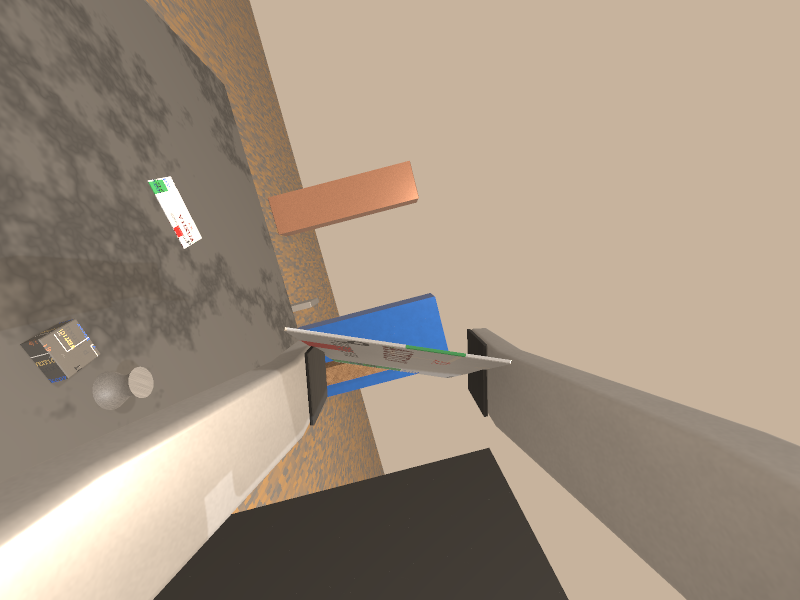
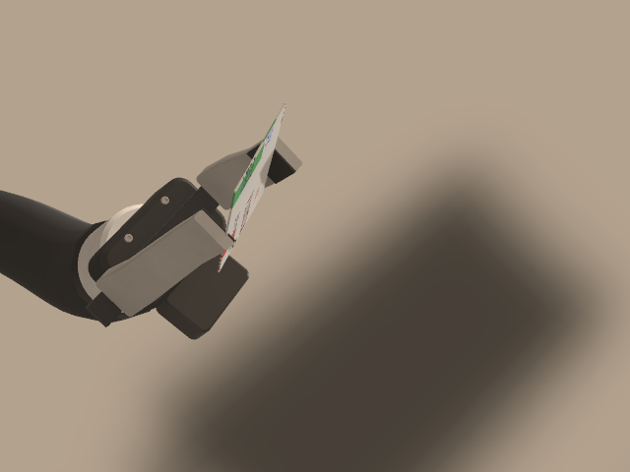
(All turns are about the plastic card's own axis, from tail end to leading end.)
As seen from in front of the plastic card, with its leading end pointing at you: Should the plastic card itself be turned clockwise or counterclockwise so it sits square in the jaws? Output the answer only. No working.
Clockwise
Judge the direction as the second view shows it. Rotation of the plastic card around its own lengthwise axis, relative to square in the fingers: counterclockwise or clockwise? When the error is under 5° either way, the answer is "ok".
Counterclockwise
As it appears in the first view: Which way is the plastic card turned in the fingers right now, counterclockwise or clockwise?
Clockwise
